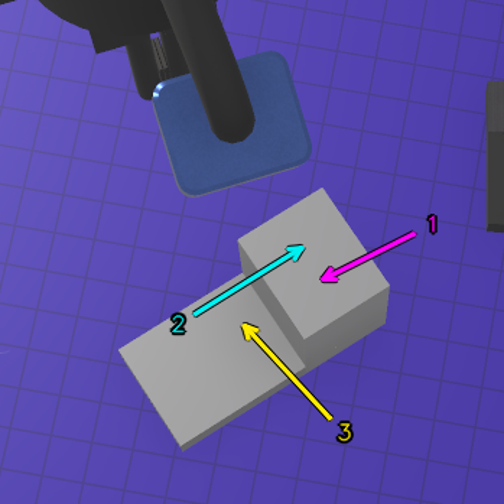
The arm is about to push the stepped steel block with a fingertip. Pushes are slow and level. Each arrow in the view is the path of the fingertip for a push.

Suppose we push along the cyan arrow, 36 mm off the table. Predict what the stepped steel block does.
It slides, and turns clockwise by about 30° (seen from above).
